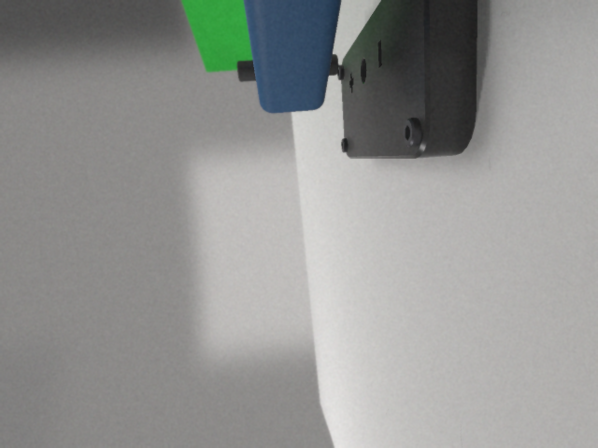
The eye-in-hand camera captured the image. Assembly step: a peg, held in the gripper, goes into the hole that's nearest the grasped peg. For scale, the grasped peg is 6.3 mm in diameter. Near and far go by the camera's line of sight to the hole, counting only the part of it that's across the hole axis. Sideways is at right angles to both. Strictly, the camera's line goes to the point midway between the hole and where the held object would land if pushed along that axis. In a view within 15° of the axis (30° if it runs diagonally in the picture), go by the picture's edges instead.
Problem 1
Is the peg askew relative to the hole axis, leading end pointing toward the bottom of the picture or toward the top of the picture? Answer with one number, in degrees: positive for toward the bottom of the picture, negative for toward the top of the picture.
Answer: 0.0
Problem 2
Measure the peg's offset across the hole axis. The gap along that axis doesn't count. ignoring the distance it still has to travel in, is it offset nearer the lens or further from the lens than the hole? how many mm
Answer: further from the lens, 4 mm
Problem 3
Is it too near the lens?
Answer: No
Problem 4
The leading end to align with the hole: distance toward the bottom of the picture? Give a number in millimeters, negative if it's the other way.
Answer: 2
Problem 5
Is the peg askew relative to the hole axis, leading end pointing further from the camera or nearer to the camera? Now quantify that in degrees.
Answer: 0.0 degrees
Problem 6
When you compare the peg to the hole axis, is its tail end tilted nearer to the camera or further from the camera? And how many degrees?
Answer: 0.0 degrees
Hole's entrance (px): (363, 70)
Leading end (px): (337, 64)
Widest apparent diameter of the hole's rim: 24 px
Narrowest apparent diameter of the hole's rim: 5 px
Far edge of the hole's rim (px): (360, 70)
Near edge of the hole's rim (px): (366, 70)
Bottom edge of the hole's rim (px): (363, 82)
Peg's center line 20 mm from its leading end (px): (275, 69)
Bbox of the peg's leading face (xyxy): [335, 54, 338, 75]
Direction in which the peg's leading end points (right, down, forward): [1.00, -0.08, 0.03]
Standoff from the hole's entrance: 8 mm
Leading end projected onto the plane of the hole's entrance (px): (360, 63)
